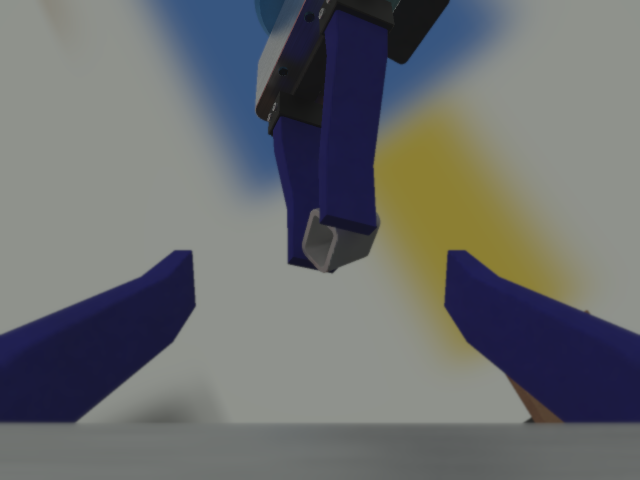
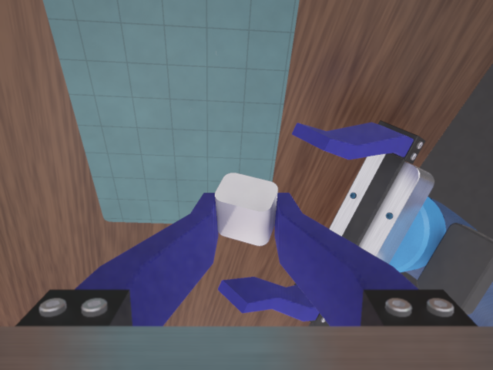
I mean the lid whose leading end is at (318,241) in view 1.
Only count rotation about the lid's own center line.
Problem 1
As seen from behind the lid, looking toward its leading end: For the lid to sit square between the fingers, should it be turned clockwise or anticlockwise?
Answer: anticlockwise

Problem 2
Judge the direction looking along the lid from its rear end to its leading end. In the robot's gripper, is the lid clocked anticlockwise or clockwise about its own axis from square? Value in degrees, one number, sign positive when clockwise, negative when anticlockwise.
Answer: +19

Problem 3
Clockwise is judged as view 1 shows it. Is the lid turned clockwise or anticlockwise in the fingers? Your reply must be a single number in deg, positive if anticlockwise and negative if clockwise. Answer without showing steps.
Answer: +19

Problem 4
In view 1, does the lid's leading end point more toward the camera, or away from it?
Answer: toward

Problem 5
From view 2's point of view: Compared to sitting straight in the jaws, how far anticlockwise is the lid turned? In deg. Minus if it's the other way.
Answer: -19
